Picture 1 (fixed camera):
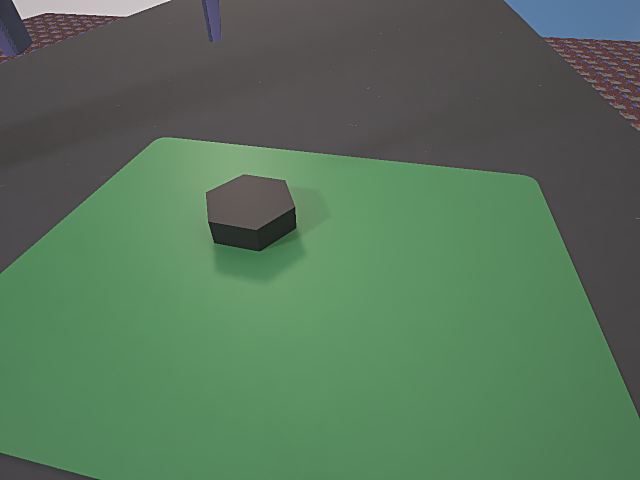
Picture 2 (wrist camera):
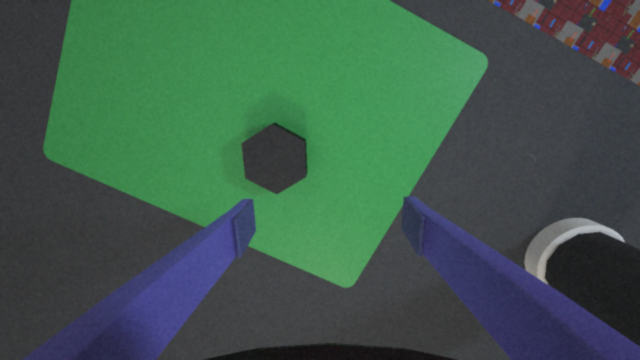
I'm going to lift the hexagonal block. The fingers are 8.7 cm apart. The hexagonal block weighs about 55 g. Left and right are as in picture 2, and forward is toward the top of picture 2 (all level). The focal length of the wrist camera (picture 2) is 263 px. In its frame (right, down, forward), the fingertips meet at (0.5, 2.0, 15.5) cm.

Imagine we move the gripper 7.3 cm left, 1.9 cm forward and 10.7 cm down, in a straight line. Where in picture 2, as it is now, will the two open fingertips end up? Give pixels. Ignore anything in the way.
(208, 152) and (297, 151)

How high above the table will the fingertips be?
1.4 cm

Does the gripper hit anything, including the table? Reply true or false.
true

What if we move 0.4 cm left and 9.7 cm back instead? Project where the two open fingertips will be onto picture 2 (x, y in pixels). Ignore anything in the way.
(258, 344) and (384, 344)

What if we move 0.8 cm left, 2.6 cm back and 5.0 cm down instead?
(263, 220) and (372, 218)

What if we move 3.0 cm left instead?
(205, 214) and (351, 212)

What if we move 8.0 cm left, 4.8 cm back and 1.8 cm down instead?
(155, 266) and (276, 265)

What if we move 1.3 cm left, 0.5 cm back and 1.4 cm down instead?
(240, 212) and (374, 211)

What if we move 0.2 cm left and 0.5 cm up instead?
(249, 218) and (401, 216)

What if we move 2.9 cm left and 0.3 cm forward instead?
(206, 209) and (353, 207)
